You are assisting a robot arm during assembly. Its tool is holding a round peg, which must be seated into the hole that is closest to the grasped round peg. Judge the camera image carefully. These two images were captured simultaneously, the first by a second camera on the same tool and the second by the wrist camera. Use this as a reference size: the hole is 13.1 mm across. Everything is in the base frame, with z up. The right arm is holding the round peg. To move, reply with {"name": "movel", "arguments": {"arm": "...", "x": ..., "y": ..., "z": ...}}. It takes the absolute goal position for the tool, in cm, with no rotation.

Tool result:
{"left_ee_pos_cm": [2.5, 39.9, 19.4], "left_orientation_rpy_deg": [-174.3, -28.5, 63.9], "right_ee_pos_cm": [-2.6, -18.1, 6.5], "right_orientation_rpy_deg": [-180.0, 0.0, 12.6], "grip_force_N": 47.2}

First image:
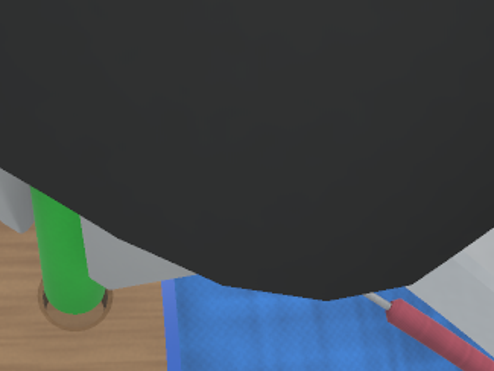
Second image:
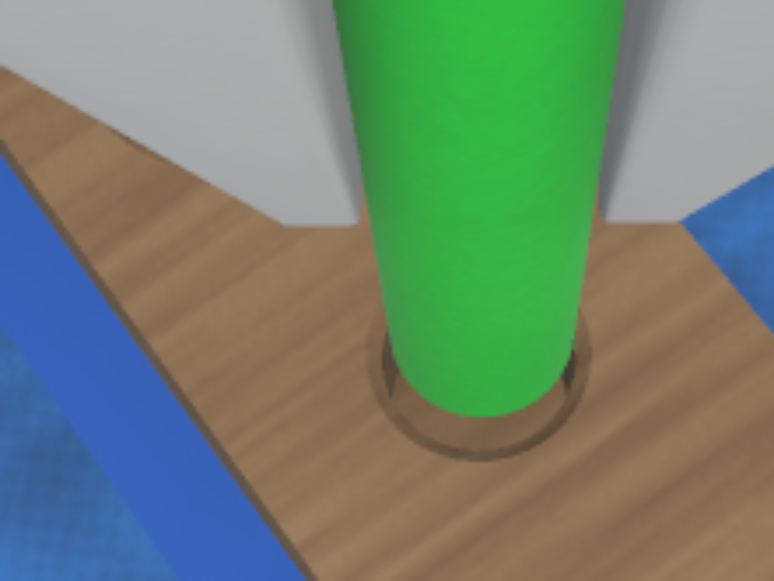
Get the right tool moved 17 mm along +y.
{"name": "movel", "arguments": {"arm": "right", "x": -2.6, "y": -16.4, "z": 6.5}}
